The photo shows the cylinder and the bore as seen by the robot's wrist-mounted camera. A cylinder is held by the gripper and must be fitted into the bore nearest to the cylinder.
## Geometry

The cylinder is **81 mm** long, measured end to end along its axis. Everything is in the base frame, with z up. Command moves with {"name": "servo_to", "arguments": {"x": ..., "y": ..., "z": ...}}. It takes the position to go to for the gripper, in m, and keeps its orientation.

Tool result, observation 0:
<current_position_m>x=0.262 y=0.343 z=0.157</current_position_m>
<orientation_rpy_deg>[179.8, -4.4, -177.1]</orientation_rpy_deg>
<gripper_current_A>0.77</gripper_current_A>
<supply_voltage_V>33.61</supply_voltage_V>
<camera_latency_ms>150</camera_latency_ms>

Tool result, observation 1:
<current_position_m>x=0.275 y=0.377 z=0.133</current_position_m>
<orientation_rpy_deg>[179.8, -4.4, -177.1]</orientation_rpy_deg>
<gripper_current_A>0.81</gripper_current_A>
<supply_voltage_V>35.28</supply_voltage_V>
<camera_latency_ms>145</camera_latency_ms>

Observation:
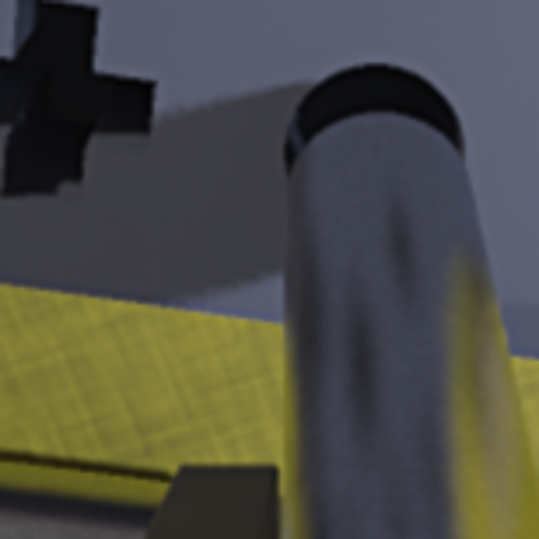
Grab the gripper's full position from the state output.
x=0.275 y=0.377 z=0.133
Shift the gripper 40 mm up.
{"name": "servo_to", "arguments": {"x": 0.275, "y": 0.377, "z": 0.173}}
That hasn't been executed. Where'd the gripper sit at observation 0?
x=0.262 y=0.343 z=0.157
